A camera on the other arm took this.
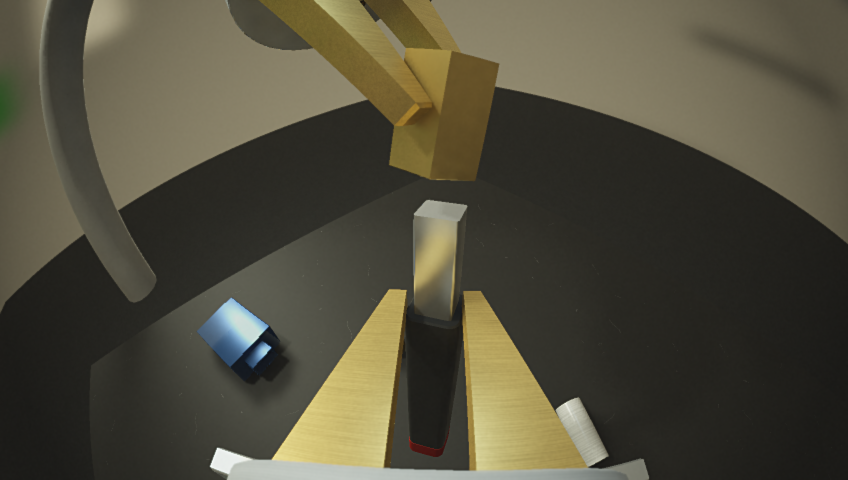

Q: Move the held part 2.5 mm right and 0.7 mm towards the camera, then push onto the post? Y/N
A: No. Swing the held part's rear end 8° left, pivoting on its leading end. Twist it 19° counterclockwise, as seen from its rear end. Then make that move, and slide it straight on.

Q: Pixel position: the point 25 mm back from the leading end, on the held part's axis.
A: x=450, y=75

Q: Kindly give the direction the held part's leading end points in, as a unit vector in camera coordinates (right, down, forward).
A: [-0.16, 0.87, 0.48]

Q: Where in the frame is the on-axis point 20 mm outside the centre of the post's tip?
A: x=444, y=139

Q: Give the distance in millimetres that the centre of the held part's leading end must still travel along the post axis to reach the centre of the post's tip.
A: 12.0 mm

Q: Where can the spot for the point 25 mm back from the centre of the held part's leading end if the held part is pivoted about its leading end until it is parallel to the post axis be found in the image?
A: x=436, y=74

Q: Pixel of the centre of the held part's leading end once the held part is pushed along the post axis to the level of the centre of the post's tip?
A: x=432, y=208

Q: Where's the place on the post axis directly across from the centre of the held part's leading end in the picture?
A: x=443, y=168
